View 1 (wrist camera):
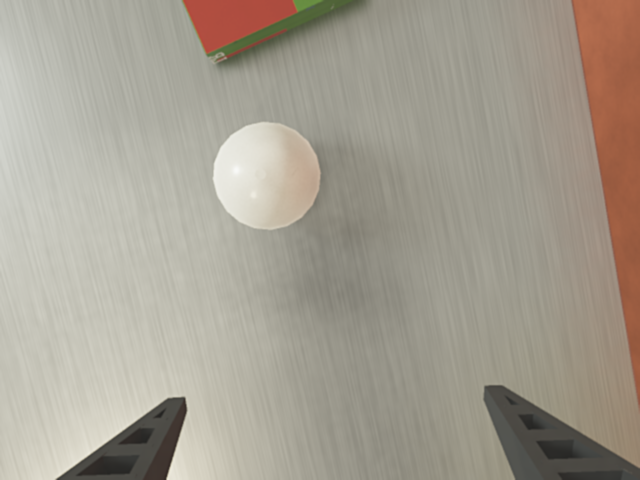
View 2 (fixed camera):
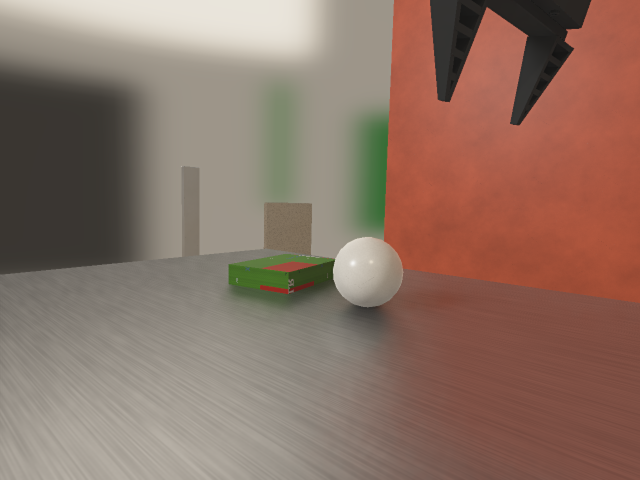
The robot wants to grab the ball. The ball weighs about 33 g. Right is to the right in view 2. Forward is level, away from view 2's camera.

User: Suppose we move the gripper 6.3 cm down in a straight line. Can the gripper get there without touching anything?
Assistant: Yes.
